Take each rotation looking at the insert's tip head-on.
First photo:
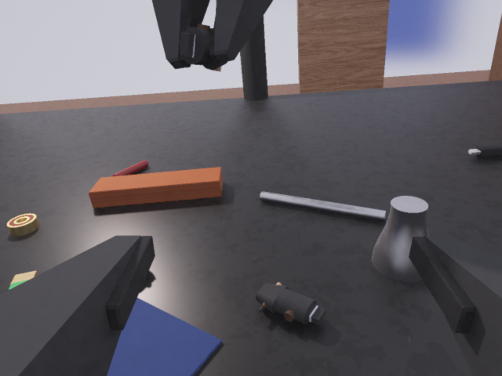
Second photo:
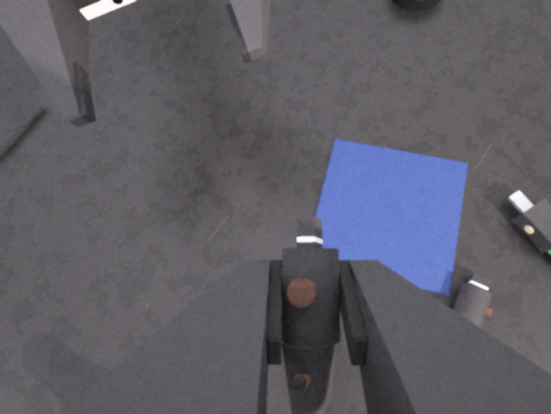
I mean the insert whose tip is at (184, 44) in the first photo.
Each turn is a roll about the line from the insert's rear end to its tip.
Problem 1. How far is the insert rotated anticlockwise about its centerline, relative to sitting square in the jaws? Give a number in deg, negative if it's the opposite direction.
-15
